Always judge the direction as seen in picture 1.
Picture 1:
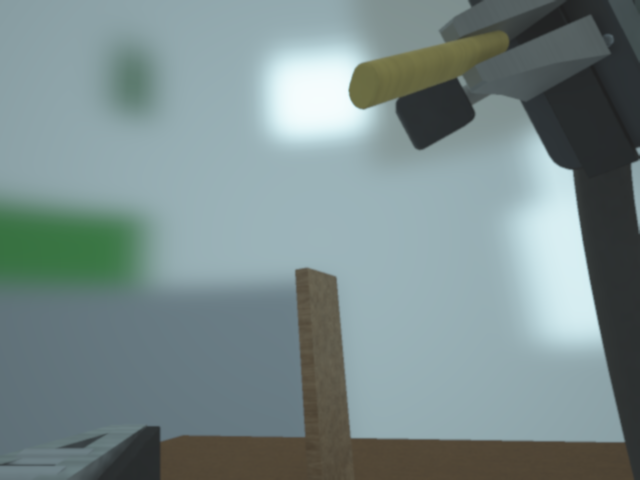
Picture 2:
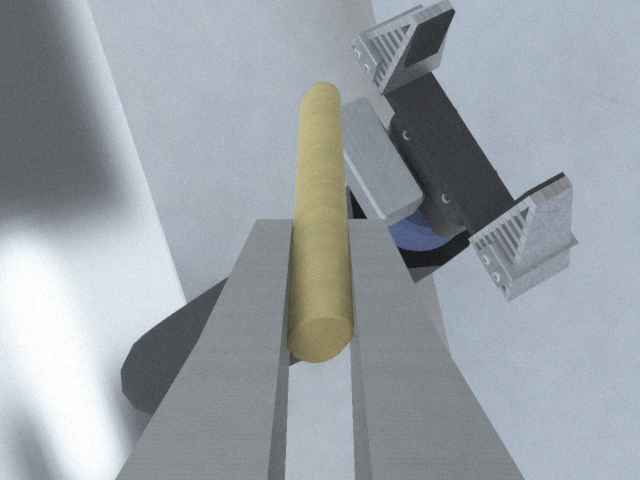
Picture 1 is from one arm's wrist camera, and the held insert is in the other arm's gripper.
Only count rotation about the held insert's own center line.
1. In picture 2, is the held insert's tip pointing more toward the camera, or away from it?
Away
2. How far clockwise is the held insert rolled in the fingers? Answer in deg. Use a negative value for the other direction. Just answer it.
-29
